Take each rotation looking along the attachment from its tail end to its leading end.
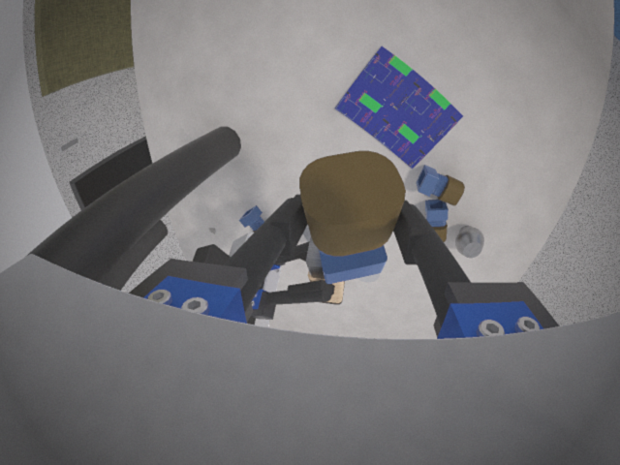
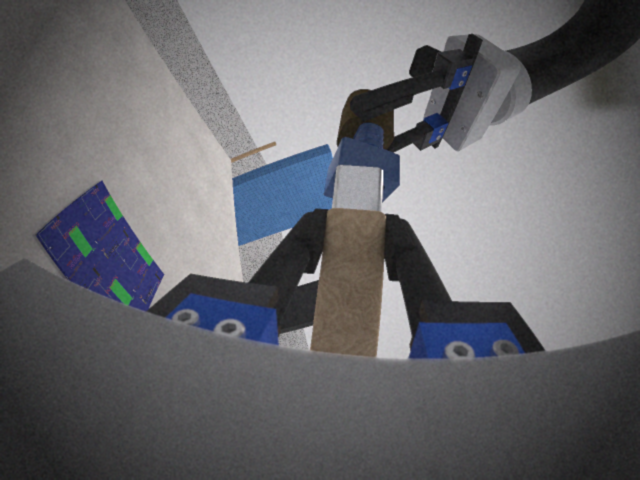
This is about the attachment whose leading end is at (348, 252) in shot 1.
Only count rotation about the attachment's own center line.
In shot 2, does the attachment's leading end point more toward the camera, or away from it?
toward
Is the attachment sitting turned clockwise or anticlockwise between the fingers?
anticlockwise
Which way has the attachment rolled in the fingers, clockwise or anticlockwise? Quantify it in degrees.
16° anticlockwise
